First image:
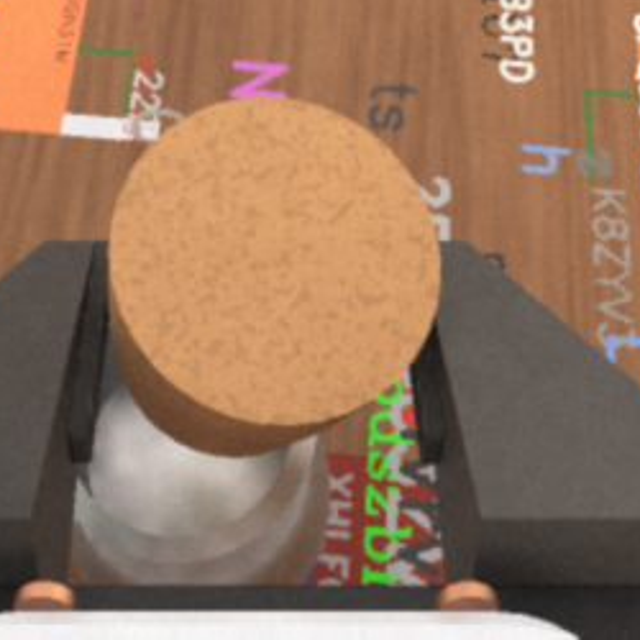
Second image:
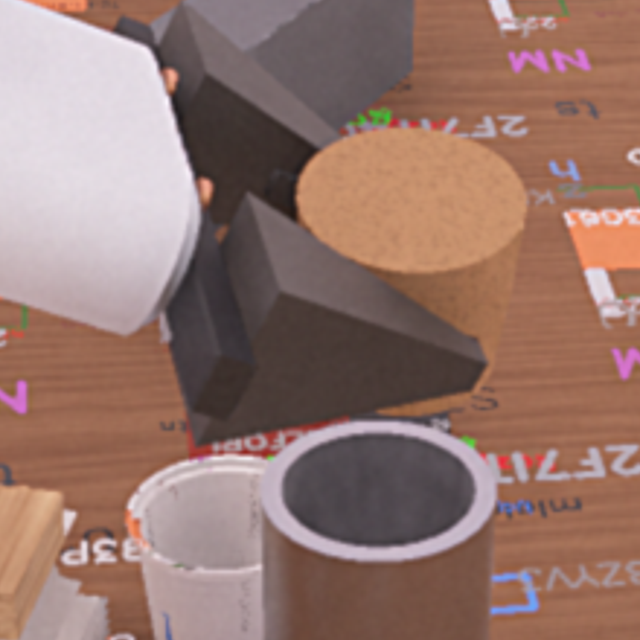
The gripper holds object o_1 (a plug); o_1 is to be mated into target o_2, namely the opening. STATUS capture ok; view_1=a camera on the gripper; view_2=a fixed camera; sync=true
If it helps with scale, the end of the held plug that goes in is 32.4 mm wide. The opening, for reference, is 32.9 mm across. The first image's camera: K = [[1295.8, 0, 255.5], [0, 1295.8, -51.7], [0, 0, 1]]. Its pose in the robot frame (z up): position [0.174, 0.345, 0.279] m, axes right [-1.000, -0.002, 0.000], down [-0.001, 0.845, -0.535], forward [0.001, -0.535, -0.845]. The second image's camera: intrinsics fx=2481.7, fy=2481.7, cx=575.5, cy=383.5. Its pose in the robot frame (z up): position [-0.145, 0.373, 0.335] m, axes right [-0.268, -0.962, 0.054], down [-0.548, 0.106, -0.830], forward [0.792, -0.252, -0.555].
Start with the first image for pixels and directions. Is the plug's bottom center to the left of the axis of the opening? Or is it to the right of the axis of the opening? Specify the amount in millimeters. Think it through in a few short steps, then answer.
Bottom at [232, 334], opening at [179, 411]
Gap along the axis ≈ 31.9 mm
Pushed straight in, it lands at [235, 397]
Its miss has a component of 56.0 px right
Scale that way ≈ 6.99 px/mm
Offset = 56.0 / 6.99 = 8.0 mm
Answer: Right, 8.0 mm
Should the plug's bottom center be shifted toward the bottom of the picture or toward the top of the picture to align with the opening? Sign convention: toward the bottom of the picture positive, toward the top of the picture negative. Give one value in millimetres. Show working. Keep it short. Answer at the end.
Bottom at [232, 334], opening at [179, 411]
Gap along the axis ≈ 31.9 mm
Pushed straight in, it lands at [235, 397]
Its miss has a component of 13.9 px toward the top of the picture
Scale that way ≈ 7.23 px/mm
Offset = 13.9 / 7.23 = 1.9 mm
Answer: 1.9
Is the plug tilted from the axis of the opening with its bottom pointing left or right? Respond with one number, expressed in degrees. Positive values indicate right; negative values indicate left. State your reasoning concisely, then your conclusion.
Bottom at [232, 334]
30 mm back along its center line: [274, 255]
If it were straight, that would be at [227, 252]
The difference has a component of 47.2 px right
At about 9.7 px/mm, that's 47.2 / 9.7 = 4.9 mm
Its upper end leans asin(4.9 / 30) = 9° that way, so its bottom points left
Answer: -9
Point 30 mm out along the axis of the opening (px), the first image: [167, 354]
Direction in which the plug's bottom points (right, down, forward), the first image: [-0.16, 0.52, 0.84]
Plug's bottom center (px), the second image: [403, 353]
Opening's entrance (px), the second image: [378, 488]
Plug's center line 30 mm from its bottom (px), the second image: [411, 206]
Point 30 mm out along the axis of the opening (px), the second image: [380, 338]
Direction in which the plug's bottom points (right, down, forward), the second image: [-0.09, 0.73, 0.68]
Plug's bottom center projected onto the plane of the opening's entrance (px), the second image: [400, 514]
